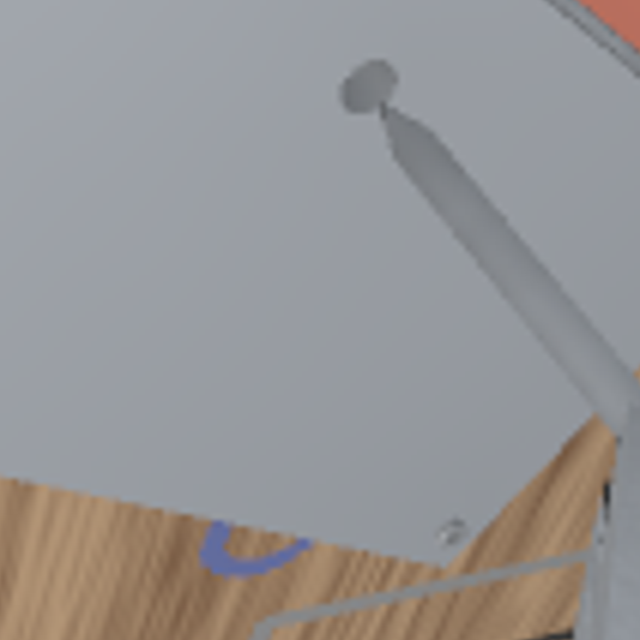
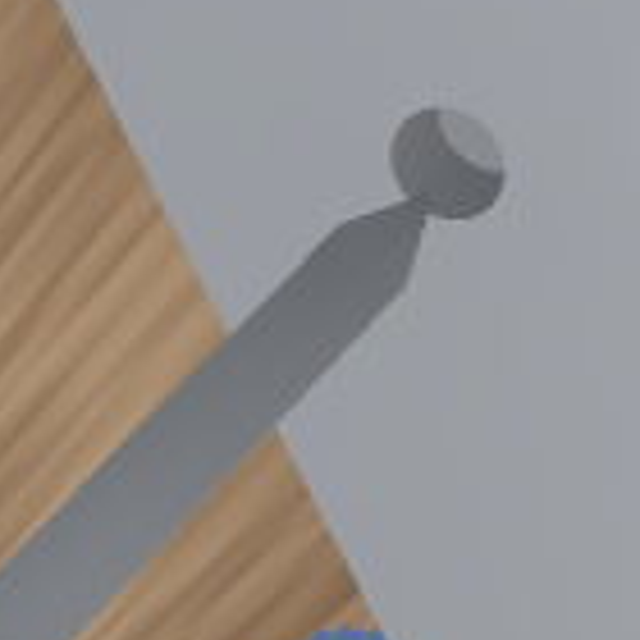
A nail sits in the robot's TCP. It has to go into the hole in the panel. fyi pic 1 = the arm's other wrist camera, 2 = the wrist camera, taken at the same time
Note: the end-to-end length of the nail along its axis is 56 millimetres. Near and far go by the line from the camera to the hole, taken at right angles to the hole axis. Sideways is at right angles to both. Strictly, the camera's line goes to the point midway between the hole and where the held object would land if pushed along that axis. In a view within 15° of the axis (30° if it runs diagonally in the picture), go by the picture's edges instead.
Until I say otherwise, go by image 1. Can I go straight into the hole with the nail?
Yes. It's lined up and straight, so guide it straight in.
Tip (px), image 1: (380, 105)
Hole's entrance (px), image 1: (368, 87)
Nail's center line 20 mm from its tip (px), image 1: (512, 267)
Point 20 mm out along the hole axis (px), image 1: (497, 245)
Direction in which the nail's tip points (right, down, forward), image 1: [-0.54, -0.71, 0.45]
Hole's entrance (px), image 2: (447, 164)
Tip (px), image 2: (426, 200)
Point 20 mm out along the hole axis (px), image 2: (222, 396)
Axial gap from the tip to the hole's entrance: 2.6 mm
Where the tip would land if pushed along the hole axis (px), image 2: (452, 172)
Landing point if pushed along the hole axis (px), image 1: (365, 86)
